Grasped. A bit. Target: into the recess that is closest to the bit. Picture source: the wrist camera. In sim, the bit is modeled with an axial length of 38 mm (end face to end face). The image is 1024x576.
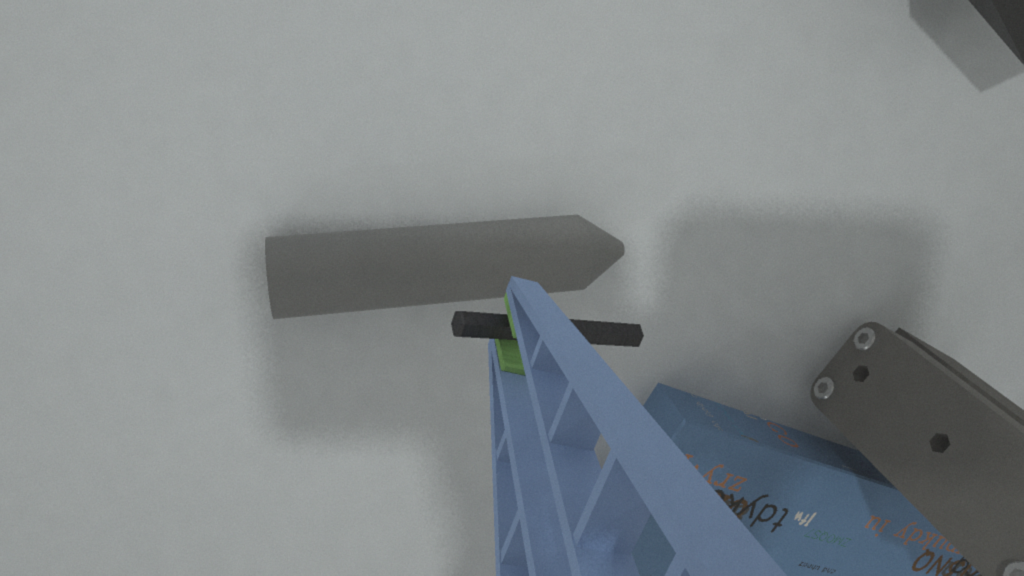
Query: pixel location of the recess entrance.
(939, 442)
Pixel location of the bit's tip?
(636, 335)
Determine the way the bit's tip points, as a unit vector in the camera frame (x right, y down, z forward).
[0.87, 0.08, 0.49]
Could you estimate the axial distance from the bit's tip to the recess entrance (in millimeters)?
89
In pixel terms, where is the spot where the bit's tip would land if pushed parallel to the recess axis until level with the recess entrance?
(918, 465)
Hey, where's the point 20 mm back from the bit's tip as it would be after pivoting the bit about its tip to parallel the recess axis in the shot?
(551, 296)
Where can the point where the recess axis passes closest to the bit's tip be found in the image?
(659, 304)
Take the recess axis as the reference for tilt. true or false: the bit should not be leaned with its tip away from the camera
true
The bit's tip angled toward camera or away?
away
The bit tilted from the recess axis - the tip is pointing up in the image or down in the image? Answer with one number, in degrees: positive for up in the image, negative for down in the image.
+16
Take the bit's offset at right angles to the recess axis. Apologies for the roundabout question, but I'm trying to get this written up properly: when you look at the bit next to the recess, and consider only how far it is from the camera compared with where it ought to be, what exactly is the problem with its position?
It's too far from the camera
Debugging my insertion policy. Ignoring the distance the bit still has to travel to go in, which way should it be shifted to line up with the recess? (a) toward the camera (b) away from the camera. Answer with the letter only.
a
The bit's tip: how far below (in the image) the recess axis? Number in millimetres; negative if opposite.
+7
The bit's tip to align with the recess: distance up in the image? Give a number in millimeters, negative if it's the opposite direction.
+7
